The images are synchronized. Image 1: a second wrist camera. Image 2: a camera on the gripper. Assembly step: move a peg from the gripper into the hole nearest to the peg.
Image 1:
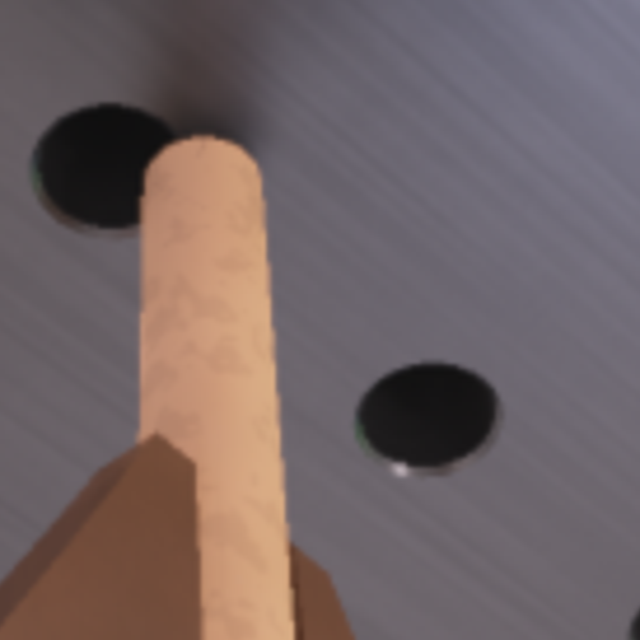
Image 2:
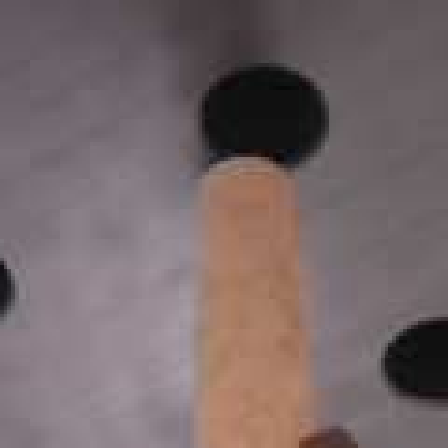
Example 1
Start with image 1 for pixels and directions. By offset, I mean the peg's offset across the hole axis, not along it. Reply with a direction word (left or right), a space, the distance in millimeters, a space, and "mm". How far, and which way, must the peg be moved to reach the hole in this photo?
left 6.7 mm

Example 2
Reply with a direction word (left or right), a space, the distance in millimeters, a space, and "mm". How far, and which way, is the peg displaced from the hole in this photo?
right 6.7 mm

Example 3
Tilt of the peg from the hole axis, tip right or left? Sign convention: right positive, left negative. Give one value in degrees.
-1

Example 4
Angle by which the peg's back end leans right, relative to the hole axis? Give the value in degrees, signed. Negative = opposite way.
1

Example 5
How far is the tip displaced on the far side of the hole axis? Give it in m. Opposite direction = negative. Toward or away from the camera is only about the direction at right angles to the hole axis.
-0.0004
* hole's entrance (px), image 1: (111,172)
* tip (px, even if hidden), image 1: (202,182)
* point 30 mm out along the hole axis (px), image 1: (91,446)
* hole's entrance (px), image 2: (262,122)
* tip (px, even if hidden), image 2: (245,191)
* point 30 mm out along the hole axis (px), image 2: (282,344)
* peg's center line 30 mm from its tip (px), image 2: (253,428)
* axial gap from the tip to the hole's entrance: 0.0015 m
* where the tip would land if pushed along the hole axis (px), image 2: (244,182)
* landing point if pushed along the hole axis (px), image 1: (202,171)
